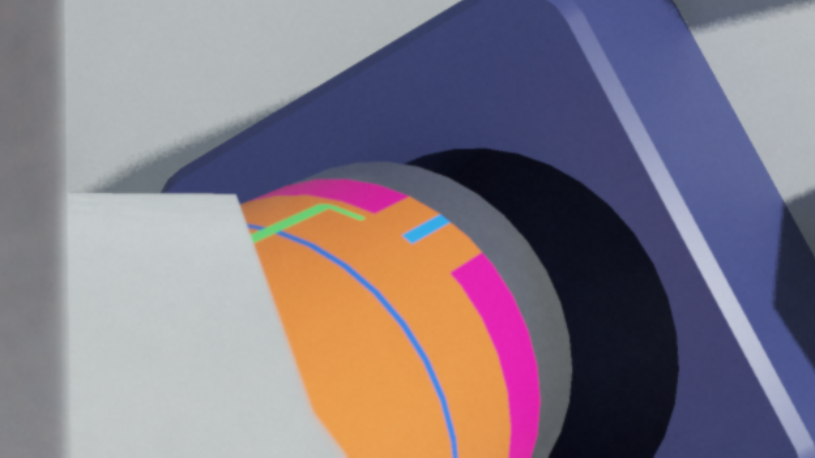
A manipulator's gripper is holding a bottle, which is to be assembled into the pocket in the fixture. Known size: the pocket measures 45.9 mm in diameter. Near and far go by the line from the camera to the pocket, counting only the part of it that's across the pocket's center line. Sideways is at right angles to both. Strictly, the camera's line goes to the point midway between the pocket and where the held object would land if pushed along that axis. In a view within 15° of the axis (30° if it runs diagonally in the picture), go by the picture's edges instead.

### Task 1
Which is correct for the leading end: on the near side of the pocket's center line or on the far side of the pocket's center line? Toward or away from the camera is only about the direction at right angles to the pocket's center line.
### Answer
far side
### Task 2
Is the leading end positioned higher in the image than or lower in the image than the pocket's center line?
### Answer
higher
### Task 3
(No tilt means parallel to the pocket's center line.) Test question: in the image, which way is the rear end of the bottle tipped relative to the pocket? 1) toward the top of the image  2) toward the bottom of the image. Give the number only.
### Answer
2
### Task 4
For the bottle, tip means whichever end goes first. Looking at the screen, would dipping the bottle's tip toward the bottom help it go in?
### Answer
Yes
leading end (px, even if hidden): x=397, y=339
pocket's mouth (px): x=483, y=341
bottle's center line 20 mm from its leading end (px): x=320, y=392
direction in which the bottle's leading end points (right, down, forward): [0.50, -0.13, 0.86]
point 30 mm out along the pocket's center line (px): x=369, y=406
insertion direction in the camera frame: [0.52, -0.07, 0.85]
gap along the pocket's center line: 7.1 mm
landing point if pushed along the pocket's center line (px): x=423, y=326
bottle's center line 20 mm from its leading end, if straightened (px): x=315, y=380
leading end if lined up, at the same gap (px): x=459, y=355
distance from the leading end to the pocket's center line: 7.7 mm
